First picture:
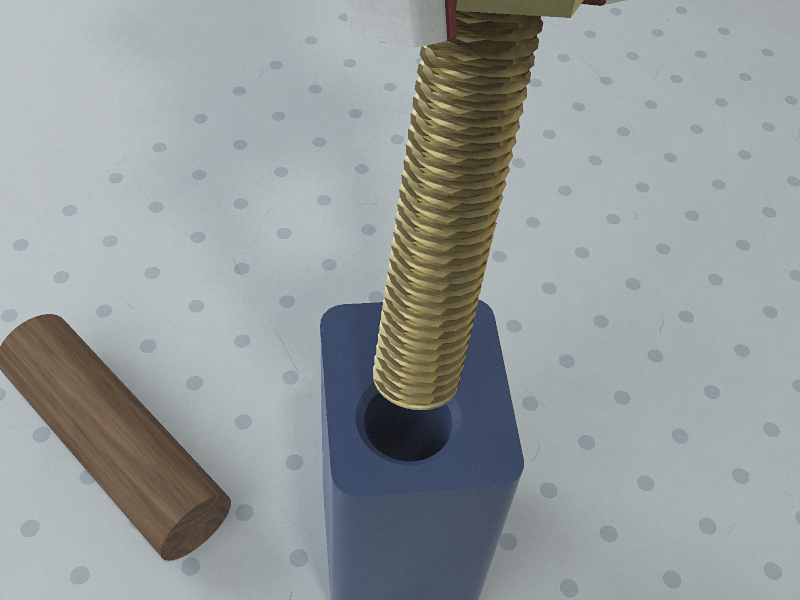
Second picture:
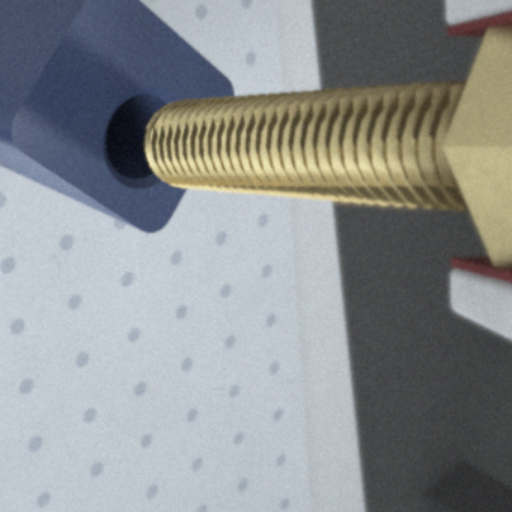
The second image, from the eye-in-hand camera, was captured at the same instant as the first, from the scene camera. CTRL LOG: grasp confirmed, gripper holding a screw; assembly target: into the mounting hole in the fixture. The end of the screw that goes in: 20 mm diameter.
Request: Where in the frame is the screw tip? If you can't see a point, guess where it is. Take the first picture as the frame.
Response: (415, 380)
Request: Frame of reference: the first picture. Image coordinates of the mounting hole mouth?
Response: (408, 417)
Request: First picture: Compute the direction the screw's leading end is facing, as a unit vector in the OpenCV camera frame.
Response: [-0.12, 0.76, 0.64]
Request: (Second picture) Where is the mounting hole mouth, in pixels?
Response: (146, 137)
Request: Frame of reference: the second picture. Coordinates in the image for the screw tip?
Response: (180, 143)
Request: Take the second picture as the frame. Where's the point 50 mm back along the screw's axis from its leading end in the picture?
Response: (325, 144)
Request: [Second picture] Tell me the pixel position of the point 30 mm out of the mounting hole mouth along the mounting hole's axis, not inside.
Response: (230, 164)
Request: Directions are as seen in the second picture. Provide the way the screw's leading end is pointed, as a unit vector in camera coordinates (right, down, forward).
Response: [-0.50, 0.06, 0.87]
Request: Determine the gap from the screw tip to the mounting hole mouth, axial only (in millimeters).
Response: 13.9 mm
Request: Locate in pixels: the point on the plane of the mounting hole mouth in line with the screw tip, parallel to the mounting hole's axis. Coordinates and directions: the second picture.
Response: (144, 132)
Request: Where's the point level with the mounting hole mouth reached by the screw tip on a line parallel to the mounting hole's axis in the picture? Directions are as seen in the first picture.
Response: (411, 411)
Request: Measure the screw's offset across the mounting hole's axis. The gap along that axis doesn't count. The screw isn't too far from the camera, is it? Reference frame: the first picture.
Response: Yes, it is.
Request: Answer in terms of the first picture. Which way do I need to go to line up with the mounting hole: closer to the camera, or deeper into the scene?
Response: Closer to the camera.
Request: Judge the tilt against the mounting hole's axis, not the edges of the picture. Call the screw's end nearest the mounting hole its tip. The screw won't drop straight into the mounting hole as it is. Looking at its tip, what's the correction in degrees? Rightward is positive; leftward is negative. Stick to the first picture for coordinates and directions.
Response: +3°
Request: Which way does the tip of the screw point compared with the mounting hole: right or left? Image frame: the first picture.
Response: Left
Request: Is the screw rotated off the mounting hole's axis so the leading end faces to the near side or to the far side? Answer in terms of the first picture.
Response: near side
